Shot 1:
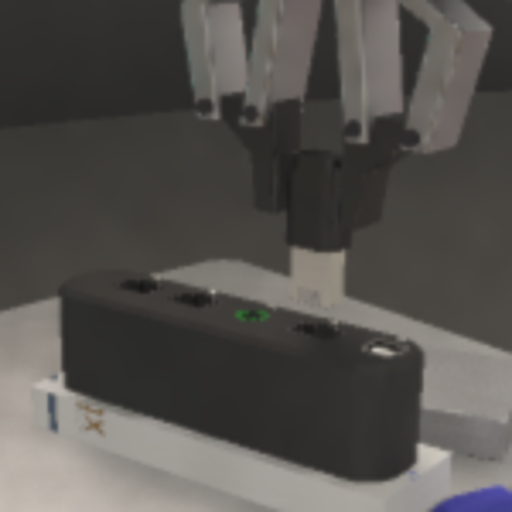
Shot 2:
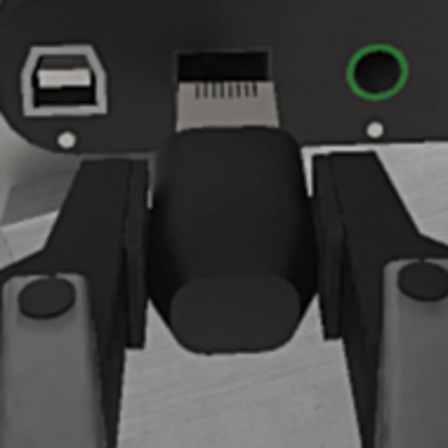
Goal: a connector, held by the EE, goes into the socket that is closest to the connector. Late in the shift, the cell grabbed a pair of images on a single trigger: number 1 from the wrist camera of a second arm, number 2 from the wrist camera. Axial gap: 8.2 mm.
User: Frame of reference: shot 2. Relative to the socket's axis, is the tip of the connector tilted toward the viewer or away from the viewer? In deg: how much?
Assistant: 0°
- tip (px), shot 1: (316, 301)
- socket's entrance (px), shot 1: (316, 331)
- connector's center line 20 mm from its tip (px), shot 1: (319, 226)
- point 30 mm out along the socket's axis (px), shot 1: (320, 219)
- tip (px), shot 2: (226, 105)
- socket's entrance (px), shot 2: (222, 76)
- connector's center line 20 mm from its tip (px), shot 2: (230, 197)
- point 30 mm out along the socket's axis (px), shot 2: (230, 207)
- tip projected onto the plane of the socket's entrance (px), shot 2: (224, 75)
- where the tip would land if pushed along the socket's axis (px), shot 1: (315, 331)
